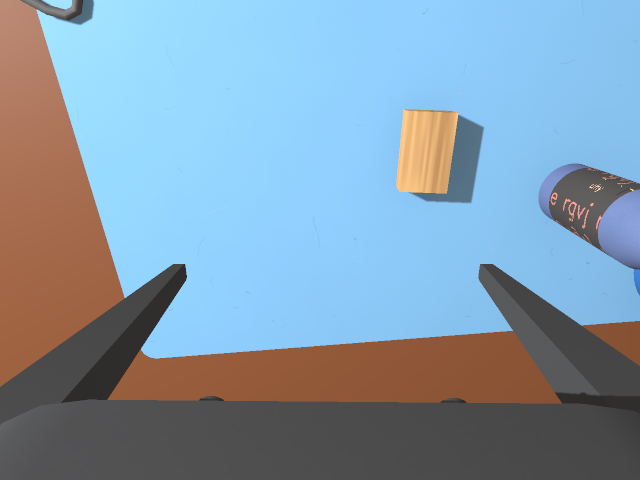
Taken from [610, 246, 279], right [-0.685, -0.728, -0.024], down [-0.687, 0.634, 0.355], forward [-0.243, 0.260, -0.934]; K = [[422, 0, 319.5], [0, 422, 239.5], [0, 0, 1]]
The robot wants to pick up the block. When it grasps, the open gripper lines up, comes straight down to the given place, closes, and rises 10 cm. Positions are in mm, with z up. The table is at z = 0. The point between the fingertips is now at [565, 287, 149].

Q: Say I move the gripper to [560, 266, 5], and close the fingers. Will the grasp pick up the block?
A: No.
